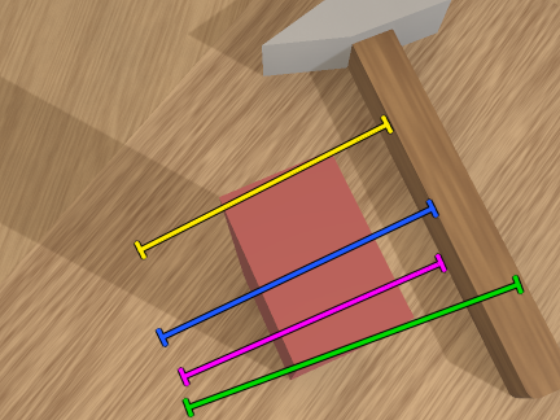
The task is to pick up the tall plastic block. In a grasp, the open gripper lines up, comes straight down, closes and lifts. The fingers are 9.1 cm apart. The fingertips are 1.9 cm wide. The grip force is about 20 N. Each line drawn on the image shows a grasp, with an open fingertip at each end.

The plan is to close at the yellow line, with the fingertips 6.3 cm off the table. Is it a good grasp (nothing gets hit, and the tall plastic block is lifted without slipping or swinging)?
No
